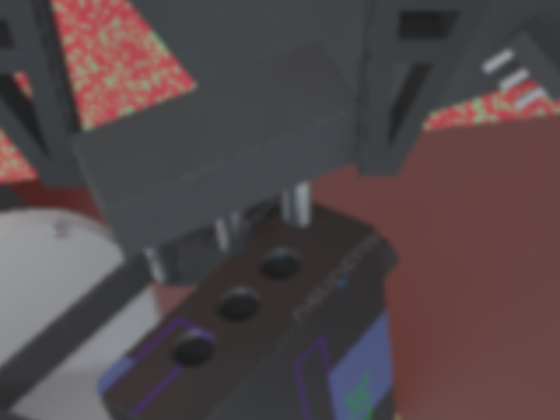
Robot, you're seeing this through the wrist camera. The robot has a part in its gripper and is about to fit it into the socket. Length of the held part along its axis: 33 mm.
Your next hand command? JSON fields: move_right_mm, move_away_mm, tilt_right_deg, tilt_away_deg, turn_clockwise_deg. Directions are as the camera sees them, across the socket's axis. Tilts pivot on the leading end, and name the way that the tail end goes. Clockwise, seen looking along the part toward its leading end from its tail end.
{"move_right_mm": -2.0, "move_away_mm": -1.7, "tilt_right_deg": -3, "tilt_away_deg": 20, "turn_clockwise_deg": -26}

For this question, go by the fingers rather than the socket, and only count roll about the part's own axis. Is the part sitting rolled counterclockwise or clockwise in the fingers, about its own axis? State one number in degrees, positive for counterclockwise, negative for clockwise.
24

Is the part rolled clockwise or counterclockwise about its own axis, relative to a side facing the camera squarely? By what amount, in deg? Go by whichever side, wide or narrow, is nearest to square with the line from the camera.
Counterclockwise, 19 degrees
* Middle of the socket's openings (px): (238, 304)
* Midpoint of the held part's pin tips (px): (234, 242)
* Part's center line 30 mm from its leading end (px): (218, 133)
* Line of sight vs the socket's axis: 45 degrees
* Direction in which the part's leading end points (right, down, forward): [-0.05, 0.39, 0.92]
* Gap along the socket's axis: 12.9 mm
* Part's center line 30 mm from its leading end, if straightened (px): (193, 86)
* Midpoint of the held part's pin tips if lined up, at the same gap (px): (224, 251)
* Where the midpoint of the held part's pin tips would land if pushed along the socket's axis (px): (247, 295)
